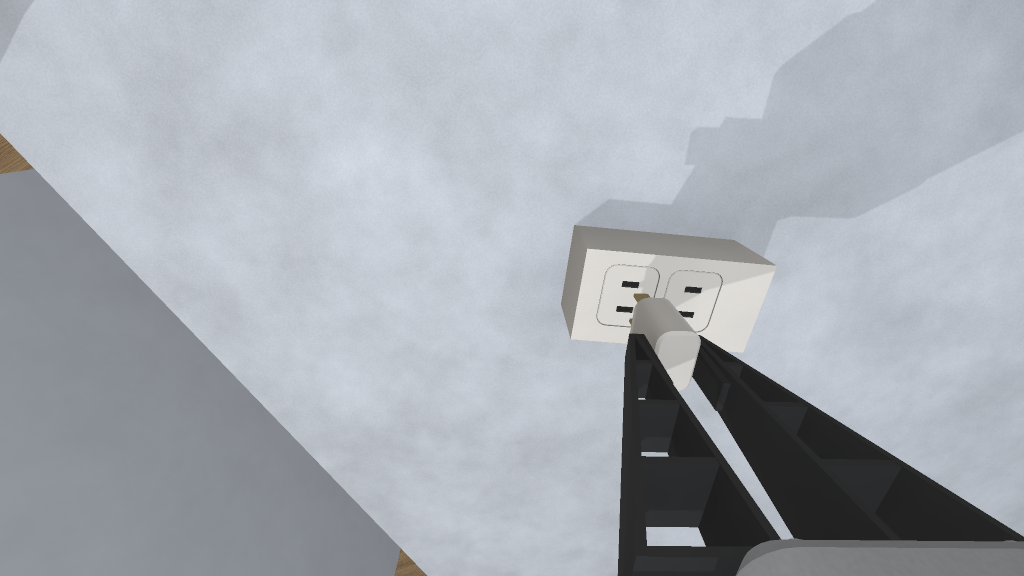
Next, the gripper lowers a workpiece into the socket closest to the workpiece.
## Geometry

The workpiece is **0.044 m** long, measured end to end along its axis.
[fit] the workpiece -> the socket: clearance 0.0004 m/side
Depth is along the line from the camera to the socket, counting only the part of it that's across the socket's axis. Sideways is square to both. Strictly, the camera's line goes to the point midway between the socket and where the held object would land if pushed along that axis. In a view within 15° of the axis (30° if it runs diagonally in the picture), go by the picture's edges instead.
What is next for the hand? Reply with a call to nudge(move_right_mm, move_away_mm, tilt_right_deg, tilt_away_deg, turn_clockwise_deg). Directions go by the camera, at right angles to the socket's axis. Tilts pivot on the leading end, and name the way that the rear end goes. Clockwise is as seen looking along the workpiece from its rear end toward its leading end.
nudge(-1.5, -4.3, 0, 0, 4)
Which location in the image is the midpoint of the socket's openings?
[627, 297]
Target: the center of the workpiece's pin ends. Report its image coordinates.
[638, 307]
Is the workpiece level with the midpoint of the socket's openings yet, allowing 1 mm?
No
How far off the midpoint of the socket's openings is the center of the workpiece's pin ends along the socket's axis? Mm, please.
5 mm
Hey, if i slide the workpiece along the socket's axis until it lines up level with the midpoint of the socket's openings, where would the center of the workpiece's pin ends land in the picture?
[634, 302]
